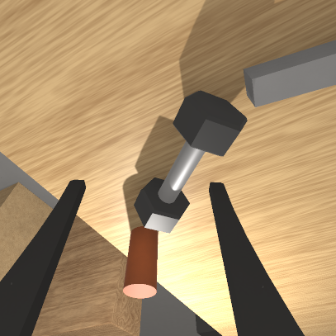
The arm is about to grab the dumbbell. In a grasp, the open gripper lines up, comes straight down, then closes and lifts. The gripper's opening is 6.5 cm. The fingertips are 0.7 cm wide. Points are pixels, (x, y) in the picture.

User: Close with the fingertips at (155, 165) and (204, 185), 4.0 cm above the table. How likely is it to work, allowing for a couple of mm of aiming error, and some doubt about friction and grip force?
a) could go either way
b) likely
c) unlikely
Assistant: c
